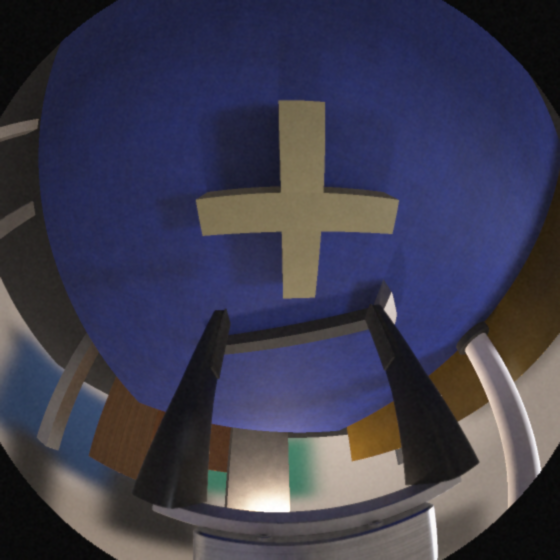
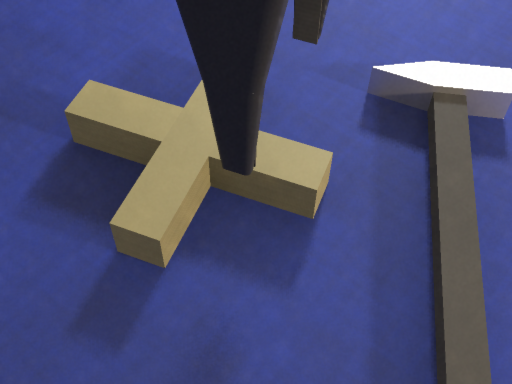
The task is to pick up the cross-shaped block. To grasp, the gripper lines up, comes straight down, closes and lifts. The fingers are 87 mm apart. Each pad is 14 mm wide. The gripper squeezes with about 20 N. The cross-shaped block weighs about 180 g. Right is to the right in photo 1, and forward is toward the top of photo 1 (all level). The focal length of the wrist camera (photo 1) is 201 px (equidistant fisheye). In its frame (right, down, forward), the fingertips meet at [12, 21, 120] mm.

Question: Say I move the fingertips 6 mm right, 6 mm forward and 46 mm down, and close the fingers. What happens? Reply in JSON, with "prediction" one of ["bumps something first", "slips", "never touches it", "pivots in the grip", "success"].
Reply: {"prediction": "never touches it"}

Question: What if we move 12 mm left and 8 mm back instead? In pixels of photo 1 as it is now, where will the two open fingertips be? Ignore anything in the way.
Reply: [213, 323] and [347, 320]

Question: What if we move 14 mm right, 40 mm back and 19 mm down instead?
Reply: [258, 333] and [361, 328]
